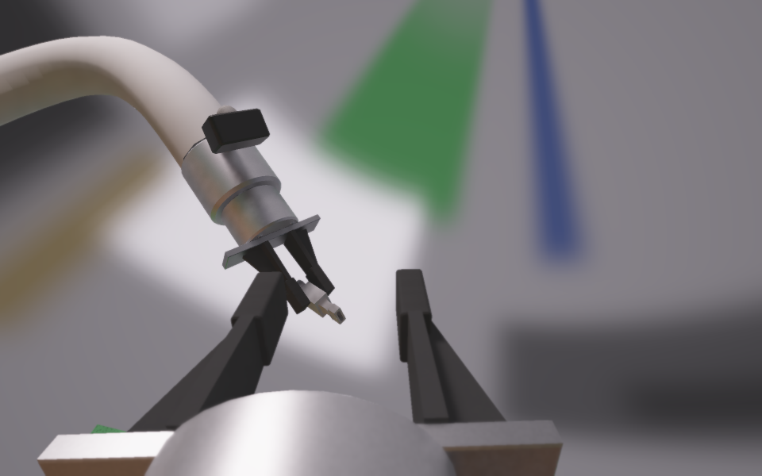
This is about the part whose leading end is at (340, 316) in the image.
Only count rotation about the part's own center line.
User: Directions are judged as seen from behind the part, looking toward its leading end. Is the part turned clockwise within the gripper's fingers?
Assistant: Yes
